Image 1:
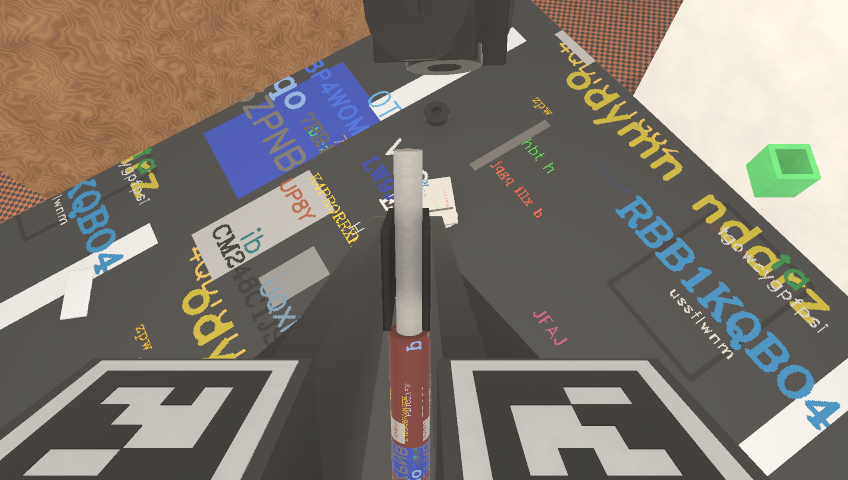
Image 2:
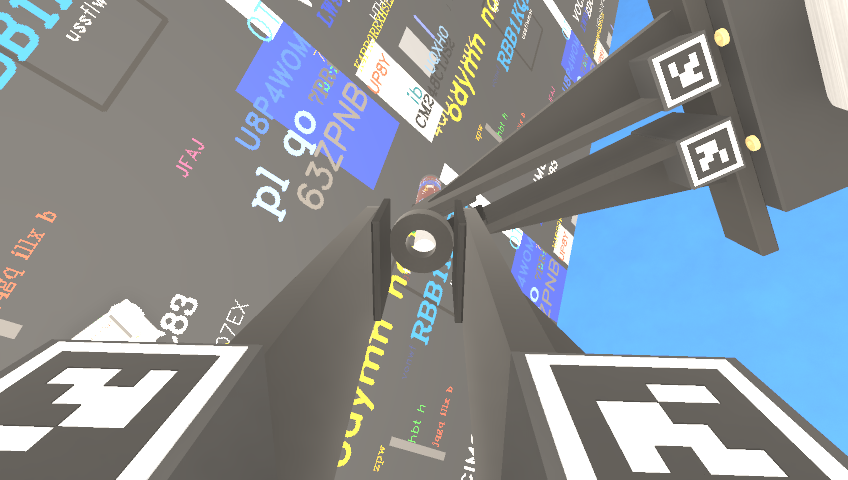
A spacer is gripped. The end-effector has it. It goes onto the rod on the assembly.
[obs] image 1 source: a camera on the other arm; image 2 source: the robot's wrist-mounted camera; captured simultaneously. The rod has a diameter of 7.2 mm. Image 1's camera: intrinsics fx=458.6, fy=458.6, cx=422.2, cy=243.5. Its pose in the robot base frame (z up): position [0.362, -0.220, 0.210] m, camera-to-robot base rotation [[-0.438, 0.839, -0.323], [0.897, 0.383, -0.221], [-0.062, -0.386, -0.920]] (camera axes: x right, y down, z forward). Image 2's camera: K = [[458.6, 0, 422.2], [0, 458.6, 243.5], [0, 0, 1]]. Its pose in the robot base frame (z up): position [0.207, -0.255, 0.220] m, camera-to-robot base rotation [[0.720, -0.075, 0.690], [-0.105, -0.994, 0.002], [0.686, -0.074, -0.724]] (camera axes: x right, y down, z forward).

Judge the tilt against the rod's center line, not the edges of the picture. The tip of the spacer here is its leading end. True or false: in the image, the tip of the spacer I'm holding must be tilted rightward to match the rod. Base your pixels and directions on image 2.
False
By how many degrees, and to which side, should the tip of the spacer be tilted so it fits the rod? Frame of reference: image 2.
6° to the left
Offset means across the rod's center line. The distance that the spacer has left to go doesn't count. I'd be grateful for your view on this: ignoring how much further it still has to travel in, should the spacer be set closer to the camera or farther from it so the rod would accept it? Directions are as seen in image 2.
farther
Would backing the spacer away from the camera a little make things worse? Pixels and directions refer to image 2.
No
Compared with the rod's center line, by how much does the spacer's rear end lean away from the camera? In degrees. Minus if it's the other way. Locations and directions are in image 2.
6
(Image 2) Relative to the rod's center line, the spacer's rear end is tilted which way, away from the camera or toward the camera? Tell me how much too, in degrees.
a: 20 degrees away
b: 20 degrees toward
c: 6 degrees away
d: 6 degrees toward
c
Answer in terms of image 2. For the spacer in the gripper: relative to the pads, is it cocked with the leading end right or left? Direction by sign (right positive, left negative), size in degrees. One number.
6
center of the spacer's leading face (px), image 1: (444, 67)
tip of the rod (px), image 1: (407, 150)
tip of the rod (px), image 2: (424, 250)
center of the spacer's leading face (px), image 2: (422, 238)
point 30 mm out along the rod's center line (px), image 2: (421, 287)
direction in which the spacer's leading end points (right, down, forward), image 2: [0.14, -0.39, 0.91]
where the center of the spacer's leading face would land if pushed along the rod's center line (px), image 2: (424, 220)
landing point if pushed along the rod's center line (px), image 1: (443, 152)
